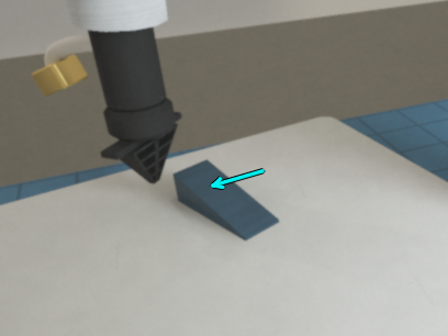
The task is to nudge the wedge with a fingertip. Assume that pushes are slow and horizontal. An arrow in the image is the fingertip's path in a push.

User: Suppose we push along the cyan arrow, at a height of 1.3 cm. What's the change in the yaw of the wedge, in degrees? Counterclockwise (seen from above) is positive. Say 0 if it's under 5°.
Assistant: 21
